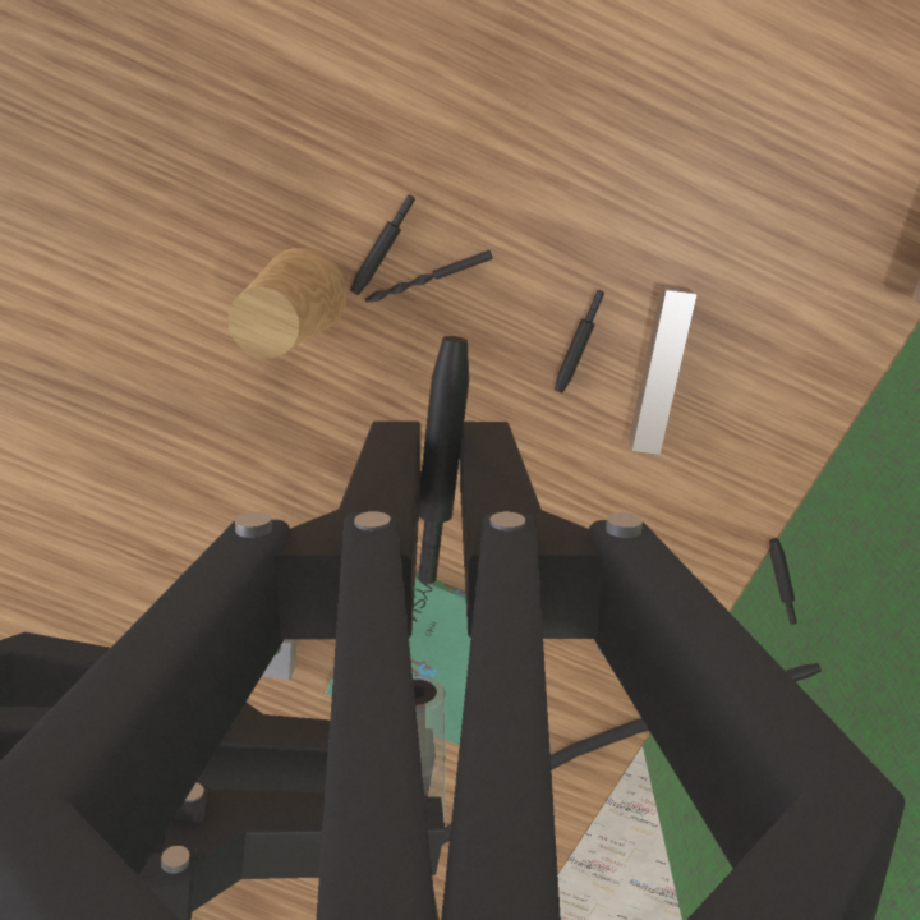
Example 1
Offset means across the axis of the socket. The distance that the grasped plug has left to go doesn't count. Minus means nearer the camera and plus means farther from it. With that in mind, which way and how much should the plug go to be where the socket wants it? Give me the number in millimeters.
+1 mm
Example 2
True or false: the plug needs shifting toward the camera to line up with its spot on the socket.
False
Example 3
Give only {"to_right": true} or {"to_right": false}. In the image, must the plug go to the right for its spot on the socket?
{"to_right": false}
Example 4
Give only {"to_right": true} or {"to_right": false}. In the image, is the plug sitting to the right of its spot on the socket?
{"to_right": true}
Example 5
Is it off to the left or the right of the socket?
right
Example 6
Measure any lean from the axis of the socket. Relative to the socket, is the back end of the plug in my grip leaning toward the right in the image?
Yes
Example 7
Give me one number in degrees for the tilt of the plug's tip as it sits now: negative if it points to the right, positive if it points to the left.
+6°
